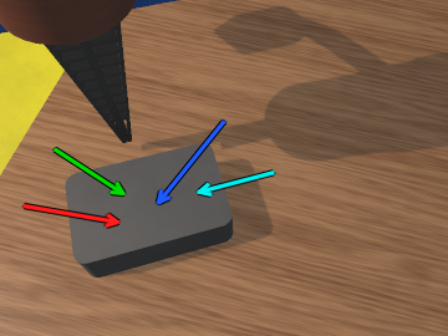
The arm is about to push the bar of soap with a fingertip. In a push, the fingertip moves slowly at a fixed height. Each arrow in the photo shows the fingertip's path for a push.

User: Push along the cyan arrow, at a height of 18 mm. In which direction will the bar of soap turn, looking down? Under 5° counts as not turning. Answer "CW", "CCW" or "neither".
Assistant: neither
